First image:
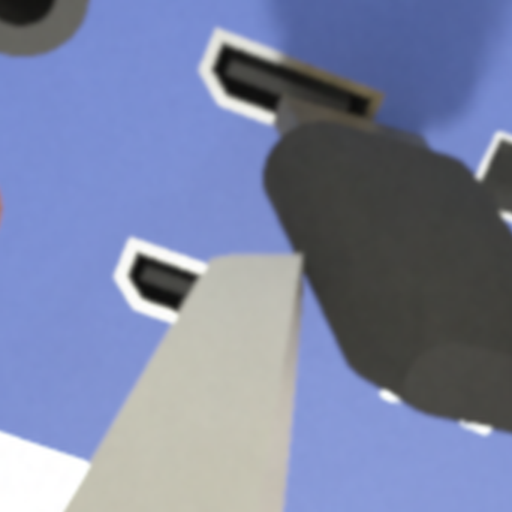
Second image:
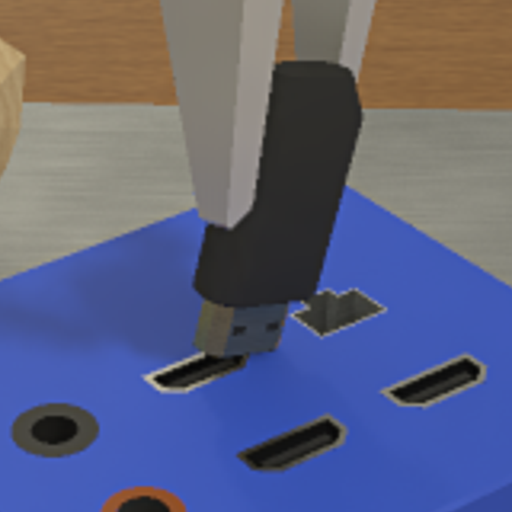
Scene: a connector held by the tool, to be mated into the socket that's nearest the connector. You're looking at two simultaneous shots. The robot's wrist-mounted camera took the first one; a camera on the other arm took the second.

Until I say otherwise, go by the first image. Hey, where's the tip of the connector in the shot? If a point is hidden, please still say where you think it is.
(344, 136)
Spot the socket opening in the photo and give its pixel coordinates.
(288, 93)
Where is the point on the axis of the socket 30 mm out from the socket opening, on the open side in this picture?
(277, 238)
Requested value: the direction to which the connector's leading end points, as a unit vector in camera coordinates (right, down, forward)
[-0.29, -0.46, 0.84]
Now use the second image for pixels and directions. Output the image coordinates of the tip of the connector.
(239, 348)
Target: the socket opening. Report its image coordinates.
(201, 369)
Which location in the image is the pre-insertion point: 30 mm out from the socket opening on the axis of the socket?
(204, 186)
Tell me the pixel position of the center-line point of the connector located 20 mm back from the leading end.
(272, 219)
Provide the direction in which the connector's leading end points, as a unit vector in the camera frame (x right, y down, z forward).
[-0.15, 0.86, 0.50]
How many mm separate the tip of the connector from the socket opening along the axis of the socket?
2.0 mm
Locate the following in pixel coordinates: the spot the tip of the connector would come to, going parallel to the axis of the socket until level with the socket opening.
(239, 359)
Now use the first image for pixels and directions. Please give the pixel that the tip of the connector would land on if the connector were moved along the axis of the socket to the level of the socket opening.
(344, 128)
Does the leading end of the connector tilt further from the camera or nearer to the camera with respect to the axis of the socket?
nearer
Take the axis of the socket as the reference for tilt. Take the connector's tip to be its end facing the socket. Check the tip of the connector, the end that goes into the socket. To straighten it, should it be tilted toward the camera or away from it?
Away from it
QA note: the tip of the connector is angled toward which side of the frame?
Left
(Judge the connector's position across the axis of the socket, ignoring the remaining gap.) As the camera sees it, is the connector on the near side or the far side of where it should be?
the far side
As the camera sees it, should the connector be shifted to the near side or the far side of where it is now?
the near side
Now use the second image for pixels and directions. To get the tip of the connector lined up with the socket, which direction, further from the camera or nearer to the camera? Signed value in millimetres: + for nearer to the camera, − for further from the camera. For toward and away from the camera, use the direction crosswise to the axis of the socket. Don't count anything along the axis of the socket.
+2.6
